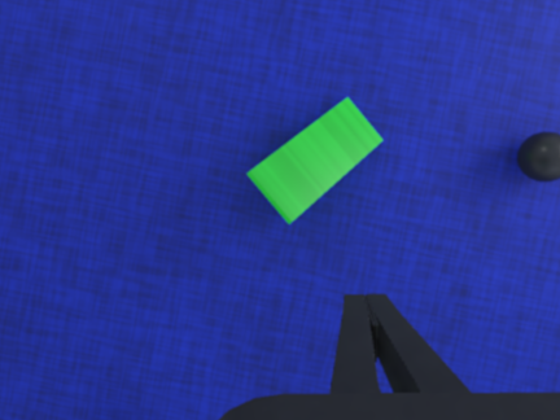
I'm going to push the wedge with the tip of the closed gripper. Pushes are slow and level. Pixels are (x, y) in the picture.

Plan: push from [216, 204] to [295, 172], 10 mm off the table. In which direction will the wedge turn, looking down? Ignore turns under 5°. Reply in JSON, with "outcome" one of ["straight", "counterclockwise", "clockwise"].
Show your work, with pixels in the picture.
In the picture, it goes mostly right.
The center of mass is at [306, 167].
The push's line passes through the center of mass.
Pushing right, through the center of mass, slides it with almost no turn.
Answer: {"outcome": "straight"}
